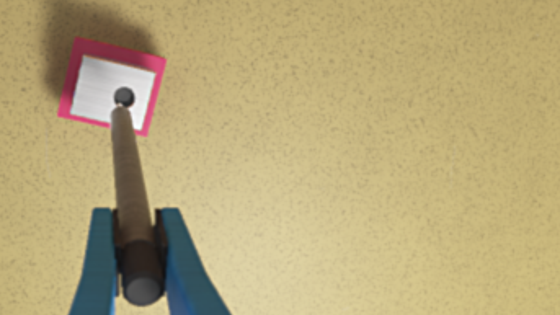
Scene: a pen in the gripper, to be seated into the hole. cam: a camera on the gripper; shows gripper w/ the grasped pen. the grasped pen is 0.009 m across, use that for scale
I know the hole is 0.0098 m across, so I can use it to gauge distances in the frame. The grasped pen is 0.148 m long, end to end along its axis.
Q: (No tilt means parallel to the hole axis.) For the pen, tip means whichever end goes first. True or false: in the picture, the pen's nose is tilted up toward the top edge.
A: True

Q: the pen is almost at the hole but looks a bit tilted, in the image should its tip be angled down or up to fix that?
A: its tip should be angled down.

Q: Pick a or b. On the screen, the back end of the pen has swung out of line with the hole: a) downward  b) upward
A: a

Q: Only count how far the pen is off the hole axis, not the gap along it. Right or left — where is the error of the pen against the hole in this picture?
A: Left
